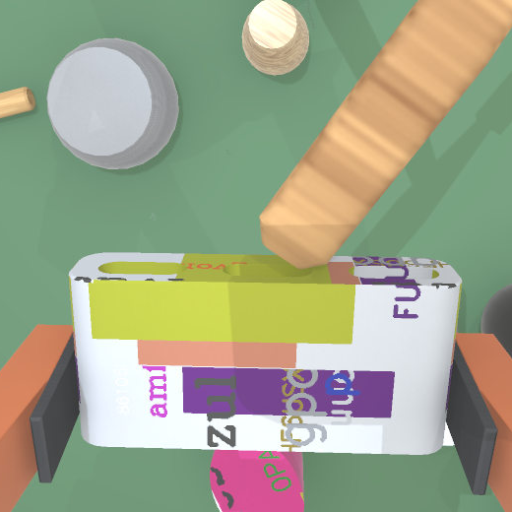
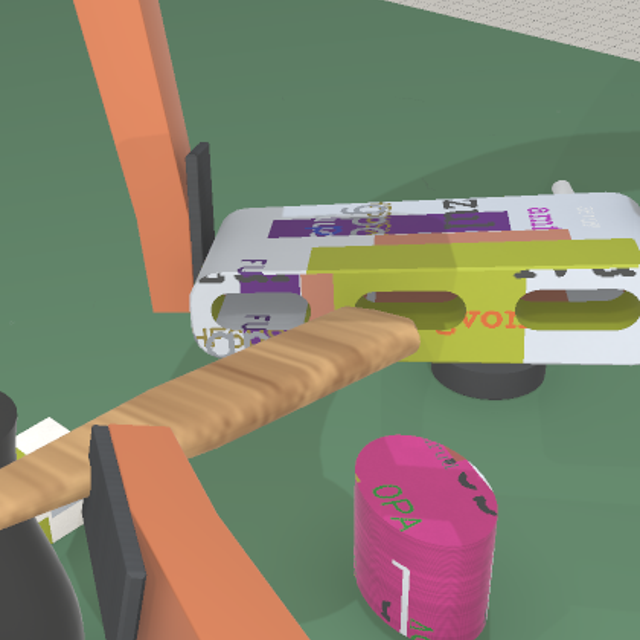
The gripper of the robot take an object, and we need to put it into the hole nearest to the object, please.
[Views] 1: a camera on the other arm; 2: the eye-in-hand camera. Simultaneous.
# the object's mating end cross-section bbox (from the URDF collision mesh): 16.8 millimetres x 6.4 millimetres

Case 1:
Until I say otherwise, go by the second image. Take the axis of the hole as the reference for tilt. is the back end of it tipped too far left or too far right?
left

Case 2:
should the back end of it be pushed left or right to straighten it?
right

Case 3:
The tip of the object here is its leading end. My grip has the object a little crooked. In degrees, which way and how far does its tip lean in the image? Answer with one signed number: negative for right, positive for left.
-34°

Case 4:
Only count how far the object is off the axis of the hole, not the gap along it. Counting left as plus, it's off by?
2.9 mm

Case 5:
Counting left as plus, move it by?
-2.9 mm

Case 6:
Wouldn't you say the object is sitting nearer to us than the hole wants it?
No

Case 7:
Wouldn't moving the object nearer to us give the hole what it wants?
Yes

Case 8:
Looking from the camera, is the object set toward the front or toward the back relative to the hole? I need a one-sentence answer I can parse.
It is set toward the back.
